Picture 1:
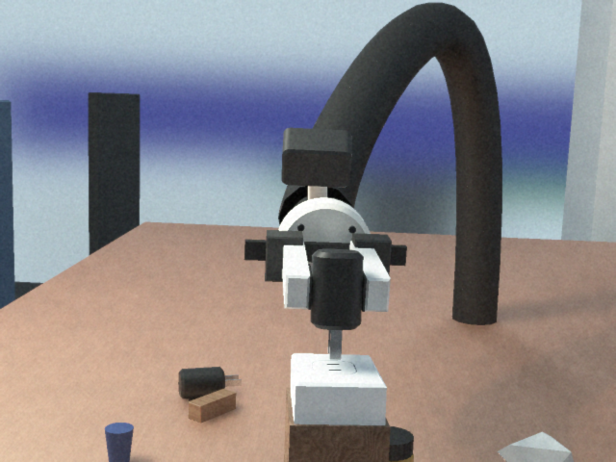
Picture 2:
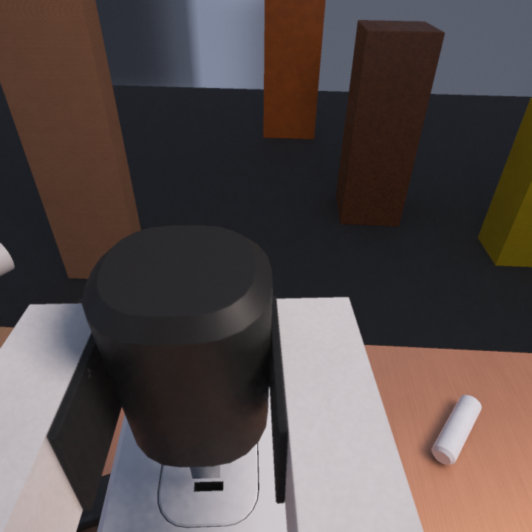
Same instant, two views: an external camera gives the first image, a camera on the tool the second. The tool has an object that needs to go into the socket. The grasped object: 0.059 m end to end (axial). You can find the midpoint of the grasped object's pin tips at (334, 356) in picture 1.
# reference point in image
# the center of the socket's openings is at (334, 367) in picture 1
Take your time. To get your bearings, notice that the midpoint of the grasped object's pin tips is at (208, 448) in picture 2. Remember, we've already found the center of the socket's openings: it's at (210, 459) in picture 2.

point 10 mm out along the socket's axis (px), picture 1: (334, 349)
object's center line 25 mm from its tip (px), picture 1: (336, 311)
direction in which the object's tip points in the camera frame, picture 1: [-0.03, 1.00, 0.08]
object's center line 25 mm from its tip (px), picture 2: (199, 390)
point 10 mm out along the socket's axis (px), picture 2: (207, 440)
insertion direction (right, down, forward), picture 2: [-0.01, 0.75, 0.66]
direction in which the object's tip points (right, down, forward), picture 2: [-0.01, 0.75, 0.66]
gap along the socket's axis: 6 mm
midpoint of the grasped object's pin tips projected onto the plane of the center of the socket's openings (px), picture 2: (210, 459)
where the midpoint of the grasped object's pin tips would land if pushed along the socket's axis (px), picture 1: (333, 367)
